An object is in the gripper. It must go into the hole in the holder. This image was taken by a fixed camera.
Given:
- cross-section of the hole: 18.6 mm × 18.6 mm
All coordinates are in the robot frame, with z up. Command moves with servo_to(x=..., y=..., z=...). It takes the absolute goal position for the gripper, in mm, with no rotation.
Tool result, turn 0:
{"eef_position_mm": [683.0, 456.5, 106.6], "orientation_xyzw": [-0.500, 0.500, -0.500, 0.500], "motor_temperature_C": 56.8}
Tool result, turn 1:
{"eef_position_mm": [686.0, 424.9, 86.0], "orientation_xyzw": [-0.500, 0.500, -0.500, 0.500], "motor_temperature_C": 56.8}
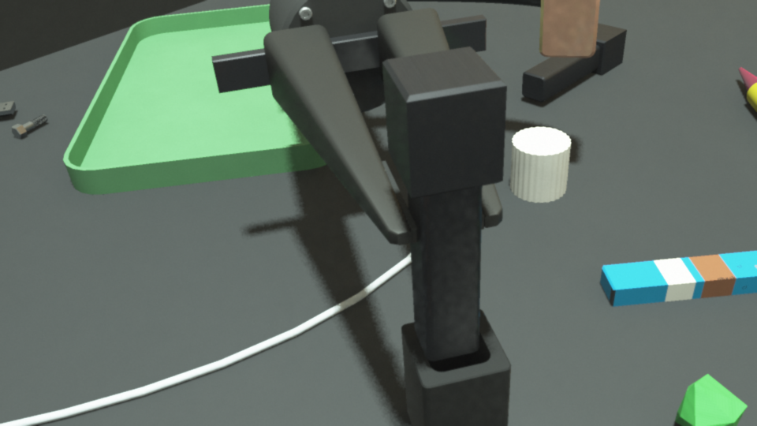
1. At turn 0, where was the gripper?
[683.0, 456.5, 106.6]
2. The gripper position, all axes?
[686.0, 424.9, 86.0]
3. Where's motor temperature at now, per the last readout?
56.8 C
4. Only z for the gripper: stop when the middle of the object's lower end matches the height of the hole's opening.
servo_to(x=686.0, y=424.9, z=83.5)
